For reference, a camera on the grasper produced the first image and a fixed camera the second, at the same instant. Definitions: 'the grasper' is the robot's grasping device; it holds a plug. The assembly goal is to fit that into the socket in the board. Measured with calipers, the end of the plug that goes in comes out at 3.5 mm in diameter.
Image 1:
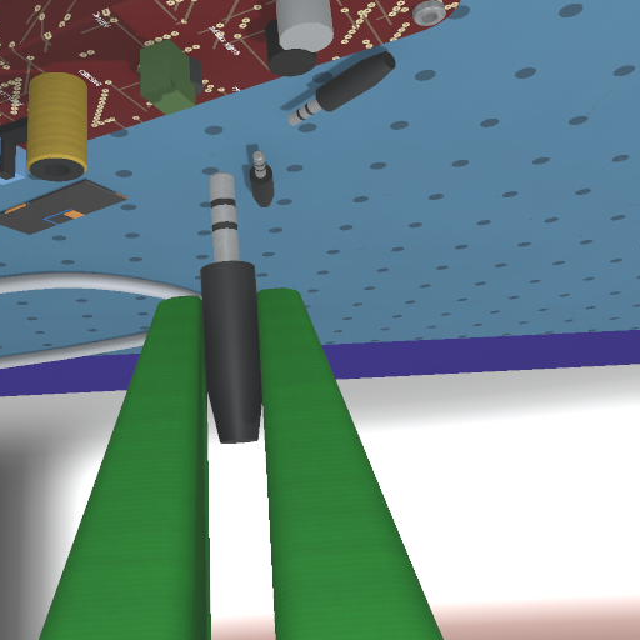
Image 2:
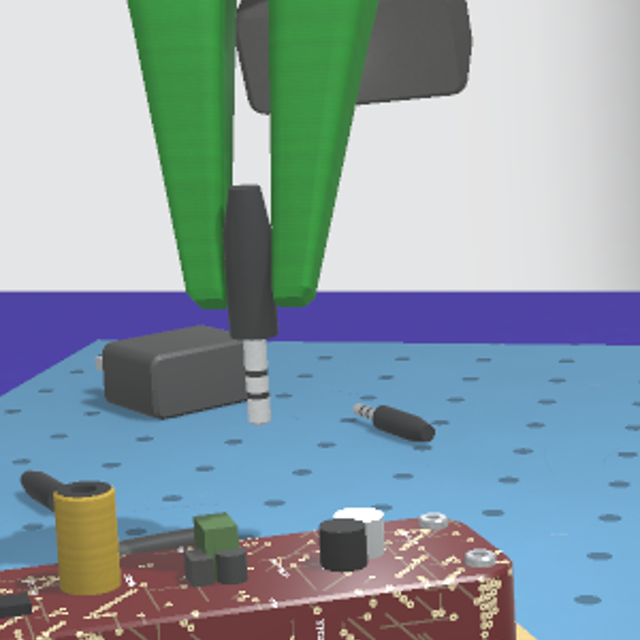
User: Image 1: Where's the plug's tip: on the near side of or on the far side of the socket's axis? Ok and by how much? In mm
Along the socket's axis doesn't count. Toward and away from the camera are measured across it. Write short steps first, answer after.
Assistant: Image 1: tip at (221, 175), socket at (57, 170)
Image 2: tip at (259, 423), socket at (83, 489)
Let g be the gap along the axis, d the offset away from image 1's camera, and s the offset to the right in image 1
s ≈ 24.5 mm
In image 1 it looks 0.1 mm out along the axis: 0.9 g + 0.43 d - 0.04 s = 0.1
In image 2 it looks 8.0 mm out along the axis: 0.96 g - 0.25 d - 0.12 s = 8.0
Solving: g = 7.8 mm, d = -13.8 mm
Answer: Near side, 13.8 mm
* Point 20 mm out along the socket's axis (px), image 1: (55, 291)
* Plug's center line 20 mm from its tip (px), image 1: (230, 311)
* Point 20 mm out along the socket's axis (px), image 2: (75, 361)
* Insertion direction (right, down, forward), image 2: [0.06, 0.99, 0.08]
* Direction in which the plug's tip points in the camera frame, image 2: [0.07, 0.99, 0.11]
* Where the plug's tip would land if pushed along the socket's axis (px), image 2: (262, 471)
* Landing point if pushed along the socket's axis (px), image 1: (218, 127)
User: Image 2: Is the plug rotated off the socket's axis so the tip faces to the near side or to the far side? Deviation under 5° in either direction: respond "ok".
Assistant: ok
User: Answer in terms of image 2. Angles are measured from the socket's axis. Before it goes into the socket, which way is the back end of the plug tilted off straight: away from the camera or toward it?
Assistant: The back end is tilted 2° toward the camera.
